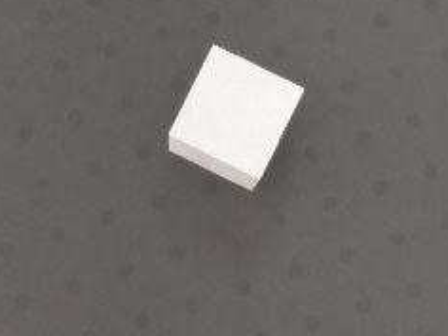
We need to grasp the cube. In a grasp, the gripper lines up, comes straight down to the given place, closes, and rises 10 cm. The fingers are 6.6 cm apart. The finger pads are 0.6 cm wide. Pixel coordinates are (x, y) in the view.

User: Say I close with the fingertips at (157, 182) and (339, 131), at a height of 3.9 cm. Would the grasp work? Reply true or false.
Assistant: false
